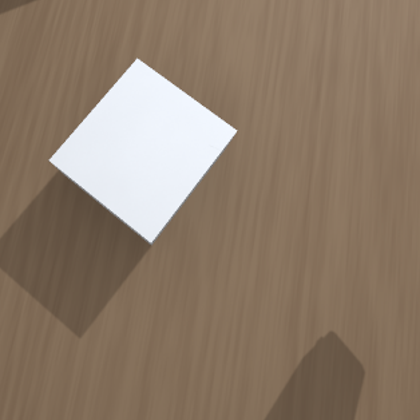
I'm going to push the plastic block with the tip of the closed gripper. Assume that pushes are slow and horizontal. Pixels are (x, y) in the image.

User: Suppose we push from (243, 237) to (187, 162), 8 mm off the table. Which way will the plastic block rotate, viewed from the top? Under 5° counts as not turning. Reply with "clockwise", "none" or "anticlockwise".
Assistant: anticlockwise
